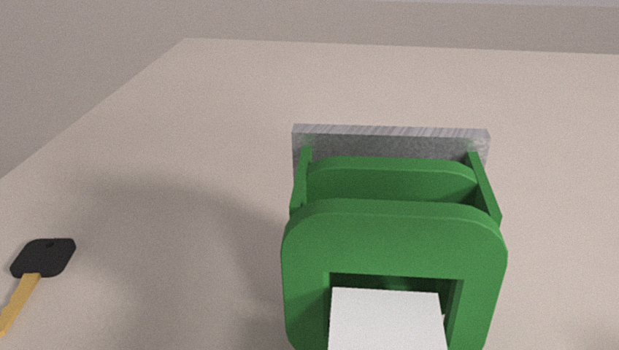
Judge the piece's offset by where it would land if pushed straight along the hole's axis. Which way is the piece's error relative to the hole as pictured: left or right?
Left

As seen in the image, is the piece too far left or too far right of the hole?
Too far left
